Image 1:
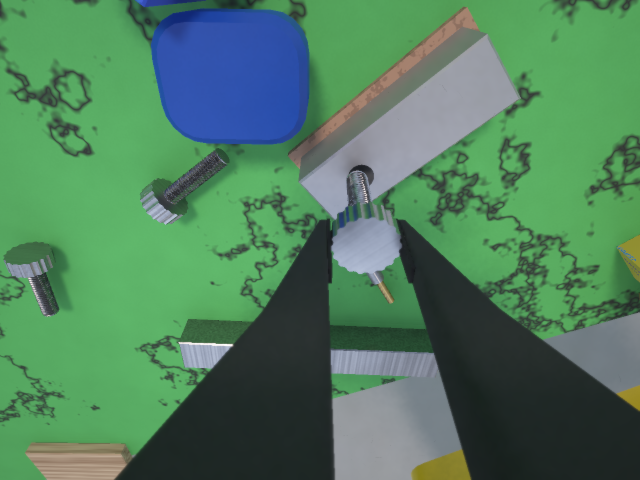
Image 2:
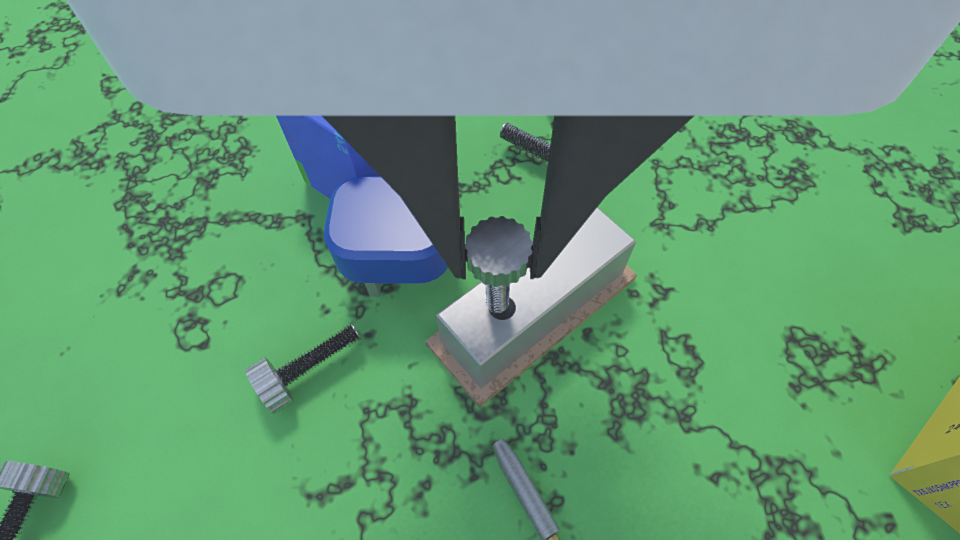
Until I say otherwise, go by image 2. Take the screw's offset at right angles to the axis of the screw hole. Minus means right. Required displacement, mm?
-1.8 mm
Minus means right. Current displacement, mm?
1.8 mm
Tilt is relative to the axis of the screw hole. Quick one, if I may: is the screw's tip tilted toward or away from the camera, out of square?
Away
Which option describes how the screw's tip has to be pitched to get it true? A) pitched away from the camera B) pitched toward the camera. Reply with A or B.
B
